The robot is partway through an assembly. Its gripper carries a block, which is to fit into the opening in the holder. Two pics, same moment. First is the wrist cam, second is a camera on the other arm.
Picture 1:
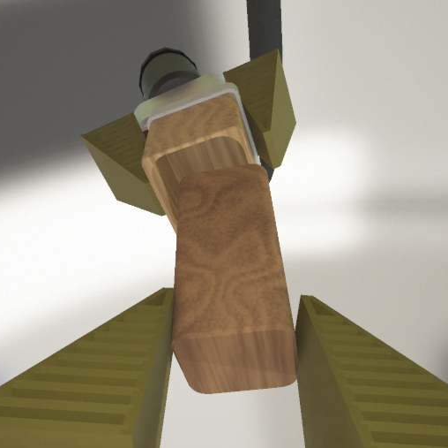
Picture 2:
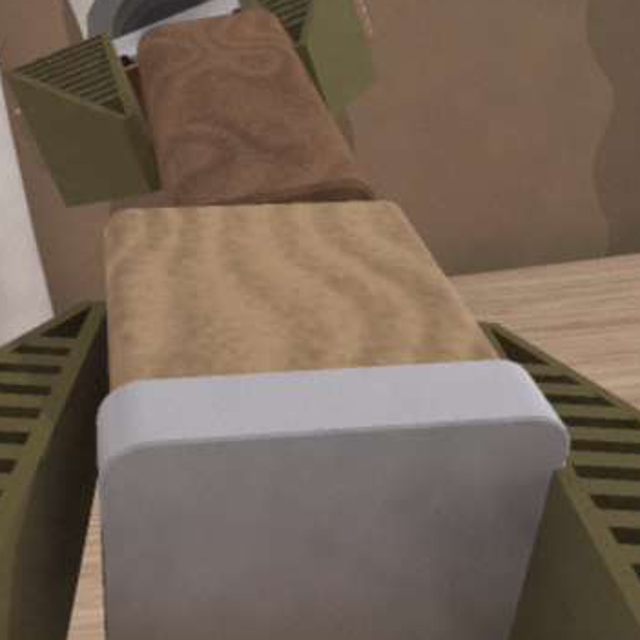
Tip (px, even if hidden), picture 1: [227, 201]
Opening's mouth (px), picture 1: [206, 187]
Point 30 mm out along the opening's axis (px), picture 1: [207, 229]
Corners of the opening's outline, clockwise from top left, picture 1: [143, 162], [237, 129], [264, 211], [180, 236]
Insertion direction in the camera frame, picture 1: [0.00, -0.62, 0.79]
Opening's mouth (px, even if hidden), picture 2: [250, 330]
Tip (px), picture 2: [283, 272]
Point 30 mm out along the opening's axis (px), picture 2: [222, 232]
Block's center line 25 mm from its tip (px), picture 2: [252, 188]
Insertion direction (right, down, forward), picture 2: [0.14, 0.47, -0.87]
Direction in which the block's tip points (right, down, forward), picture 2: [0.18, 0.58, -0.79]
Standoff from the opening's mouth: 17.0 mm
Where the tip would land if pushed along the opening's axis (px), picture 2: [305, 330]
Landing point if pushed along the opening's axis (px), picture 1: [225, 179]
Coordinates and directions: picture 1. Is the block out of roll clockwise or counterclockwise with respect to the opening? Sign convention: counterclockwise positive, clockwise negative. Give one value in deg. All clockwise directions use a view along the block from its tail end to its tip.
-9
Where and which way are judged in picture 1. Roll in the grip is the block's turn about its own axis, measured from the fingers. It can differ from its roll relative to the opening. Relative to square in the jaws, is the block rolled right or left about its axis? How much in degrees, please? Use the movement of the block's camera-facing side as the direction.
12° left
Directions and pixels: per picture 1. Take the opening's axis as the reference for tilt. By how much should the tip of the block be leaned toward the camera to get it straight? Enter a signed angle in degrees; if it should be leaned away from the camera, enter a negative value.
-8°
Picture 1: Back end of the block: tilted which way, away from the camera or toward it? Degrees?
Away from the camera, 8°
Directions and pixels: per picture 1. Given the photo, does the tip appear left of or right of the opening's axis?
Right
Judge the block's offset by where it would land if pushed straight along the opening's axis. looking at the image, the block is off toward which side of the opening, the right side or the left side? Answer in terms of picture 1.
the right side
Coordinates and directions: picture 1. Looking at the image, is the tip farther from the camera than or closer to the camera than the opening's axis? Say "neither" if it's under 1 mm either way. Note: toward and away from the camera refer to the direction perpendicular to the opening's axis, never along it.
Closer
